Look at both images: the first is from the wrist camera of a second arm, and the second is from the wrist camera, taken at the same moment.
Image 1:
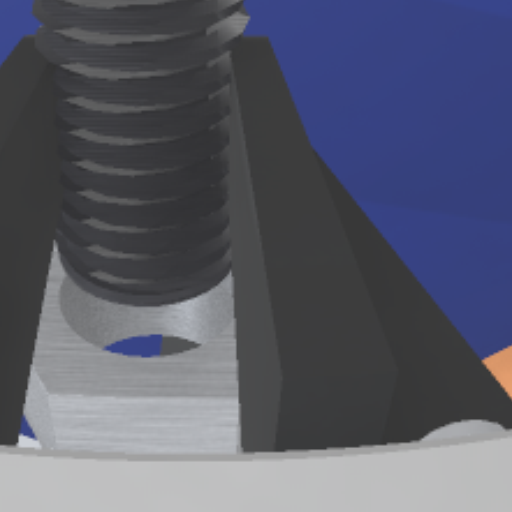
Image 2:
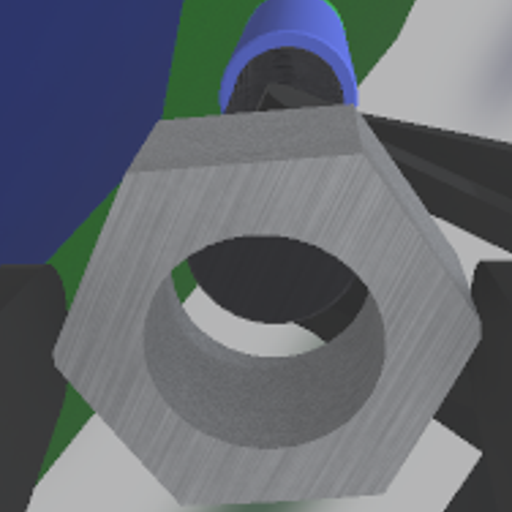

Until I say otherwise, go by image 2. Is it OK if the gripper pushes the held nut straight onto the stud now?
Yes. It's lined up and straight, so push it straight on.
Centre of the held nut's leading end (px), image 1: [149, 292]
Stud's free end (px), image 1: [148, 250]
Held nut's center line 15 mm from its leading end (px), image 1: [152, 366]
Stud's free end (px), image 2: [273, 245]
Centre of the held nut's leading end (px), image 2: [271, 267]
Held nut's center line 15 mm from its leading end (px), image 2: [266, 324]
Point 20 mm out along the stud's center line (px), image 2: [266, 313]
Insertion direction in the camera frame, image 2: [0.03, -0.30, 0.95]
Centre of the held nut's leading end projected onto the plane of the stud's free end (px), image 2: [273, 244]
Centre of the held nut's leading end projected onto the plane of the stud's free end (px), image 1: [147, 250]
